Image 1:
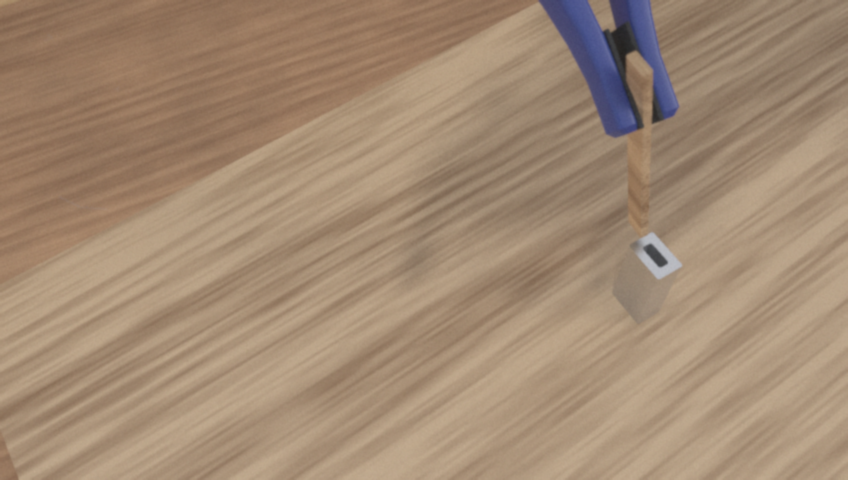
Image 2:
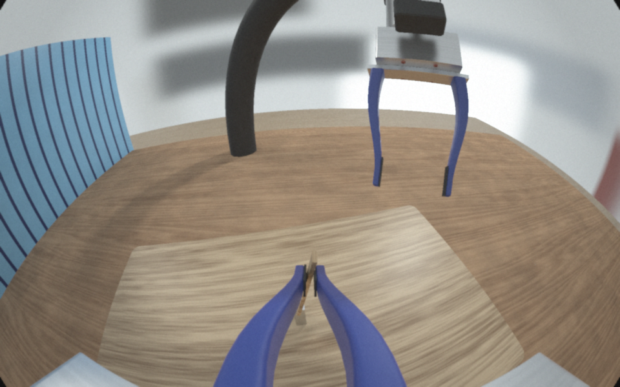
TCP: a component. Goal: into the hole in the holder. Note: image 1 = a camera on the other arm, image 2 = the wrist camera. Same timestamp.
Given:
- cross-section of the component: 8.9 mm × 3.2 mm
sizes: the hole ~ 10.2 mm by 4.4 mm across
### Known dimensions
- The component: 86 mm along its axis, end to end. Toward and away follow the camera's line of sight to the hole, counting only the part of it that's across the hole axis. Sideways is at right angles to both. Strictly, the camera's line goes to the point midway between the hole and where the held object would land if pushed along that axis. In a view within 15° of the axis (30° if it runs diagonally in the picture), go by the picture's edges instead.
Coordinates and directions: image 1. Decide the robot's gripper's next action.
Swing the component's top 9° right and 6° away from the camera, pivoting on its leading end. Roll it 8° counterclockwise, as seen from its top. Move the component 9 mm right and 6 mm towards the camera. Then guide it straight in.
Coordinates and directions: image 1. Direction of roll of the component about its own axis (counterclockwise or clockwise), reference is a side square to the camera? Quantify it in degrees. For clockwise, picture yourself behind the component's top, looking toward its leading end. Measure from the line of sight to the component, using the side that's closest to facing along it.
counterclockwise, 31°
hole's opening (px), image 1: (655, 255)
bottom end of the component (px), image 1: (638, 227)
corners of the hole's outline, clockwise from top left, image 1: (641, 247), (651, 242), (669, 263), (659, 268)
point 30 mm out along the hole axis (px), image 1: (675, 208)
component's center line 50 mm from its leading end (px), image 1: (638, 144)
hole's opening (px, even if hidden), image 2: (297, 302)
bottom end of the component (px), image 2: (298, 311)
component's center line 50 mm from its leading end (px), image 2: (306, 285)
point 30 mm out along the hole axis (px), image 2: (295, 286)
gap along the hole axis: 4 mm
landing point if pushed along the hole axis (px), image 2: (299, 312)
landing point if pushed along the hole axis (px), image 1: (636, 233)
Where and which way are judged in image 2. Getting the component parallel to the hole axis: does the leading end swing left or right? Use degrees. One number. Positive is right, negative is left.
10
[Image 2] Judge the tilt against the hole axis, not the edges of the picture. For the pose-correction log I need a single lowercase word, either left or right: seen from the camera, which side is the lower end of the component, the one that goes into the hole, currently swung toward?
left
